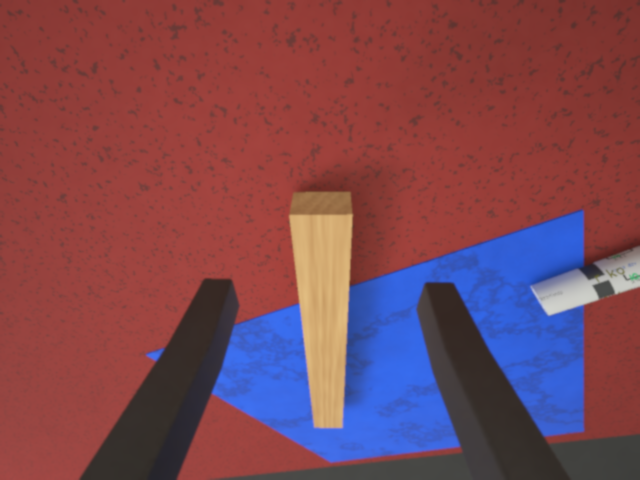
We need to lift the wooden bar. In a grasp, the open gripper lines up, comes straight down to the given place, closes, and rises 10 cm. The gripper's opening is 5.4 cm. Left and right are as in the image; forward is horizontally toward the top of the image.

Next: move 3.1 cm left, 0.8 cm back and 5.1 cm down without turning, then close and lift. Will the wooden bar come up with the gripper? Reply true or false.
false
